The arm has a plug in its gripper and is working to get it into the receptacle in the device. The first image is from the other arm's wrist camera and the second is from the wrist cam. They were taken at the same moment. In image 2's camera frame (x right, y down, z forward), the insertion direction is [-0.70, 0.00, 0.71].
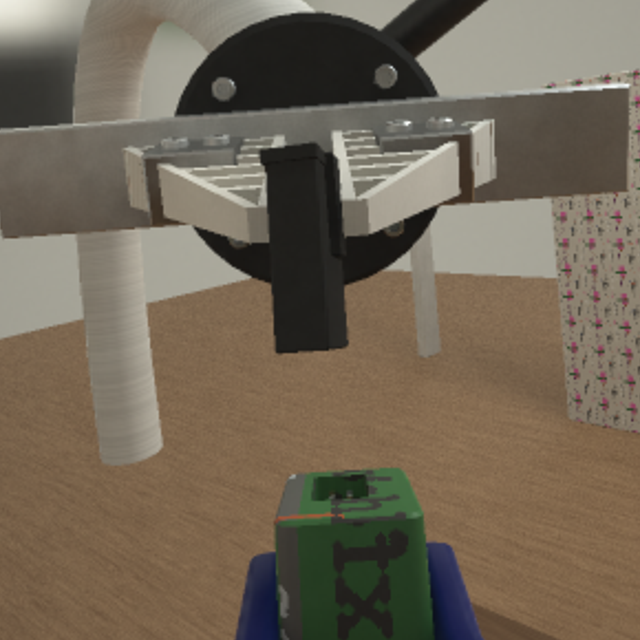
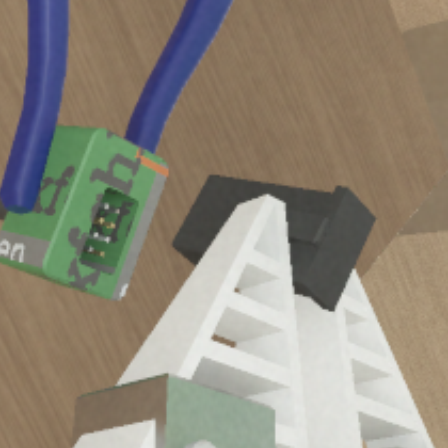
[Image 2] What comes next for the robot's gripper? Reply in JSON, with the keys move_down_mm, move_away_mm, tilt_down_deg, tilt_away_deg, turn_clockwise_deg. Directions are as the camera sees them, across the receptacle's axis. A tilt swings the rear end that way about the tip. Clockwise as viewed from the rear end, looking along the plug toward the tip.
{"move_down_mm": 4.3, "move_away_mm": -3.2, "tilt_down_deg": -2, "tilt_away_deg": 0, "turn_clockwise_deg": -12}
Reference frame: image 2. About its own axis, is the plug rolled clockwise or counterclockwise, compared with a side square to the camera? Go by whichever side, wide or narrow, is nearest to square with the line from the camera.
Clockwise
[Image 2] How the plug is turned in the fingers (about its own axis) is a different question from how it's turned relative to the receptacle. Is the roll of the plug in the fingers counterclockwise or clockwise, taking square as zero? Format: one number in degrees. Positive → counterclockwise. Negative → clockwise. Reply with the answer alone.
-12
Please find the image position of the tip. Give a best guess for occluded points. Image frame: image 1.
[313, 350]
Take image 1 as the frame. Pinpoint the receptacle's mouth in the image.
[339, 486]
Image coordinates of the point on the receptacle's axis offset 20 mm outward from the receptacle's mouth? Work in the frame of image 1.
[330, 338]
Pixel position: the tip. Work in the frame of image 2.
[203, 220]
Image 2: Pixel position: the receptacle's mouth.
[109, 231]
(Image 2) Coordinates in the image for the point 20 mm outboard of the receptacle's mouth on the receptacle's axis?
[189, 247]
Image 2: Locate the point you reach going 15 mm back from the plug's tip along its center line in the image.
[274, 235]
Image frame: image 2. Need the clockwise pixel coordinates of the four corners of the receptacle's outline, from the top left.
[106, 185], [140, 201], [113, 276], [77, 262]
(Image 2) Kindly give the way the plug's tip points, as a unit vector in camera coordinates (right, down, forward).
[-0.70, -0.03, 0.71]
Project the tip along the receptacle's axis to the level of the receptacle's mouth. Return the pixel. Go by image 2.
[130, 208]
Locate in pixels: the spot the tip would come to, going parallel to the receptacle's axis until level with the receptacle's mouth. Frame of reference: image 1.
[322, 497]
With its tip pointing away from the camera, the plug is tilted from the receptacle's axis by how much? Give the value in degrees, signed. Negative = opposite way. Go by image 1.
-1
